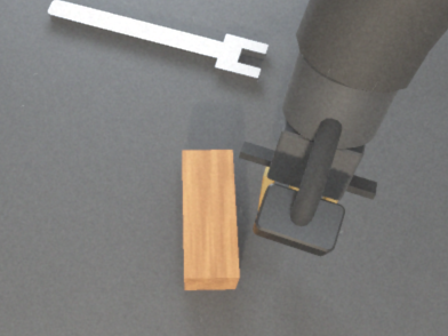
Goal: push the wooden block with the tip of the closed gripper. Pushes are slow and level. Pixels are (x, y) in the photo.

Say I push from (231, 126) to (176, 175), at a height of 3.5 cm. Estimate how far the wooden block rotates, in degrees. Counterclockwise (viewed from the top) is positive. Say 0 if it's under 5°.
22
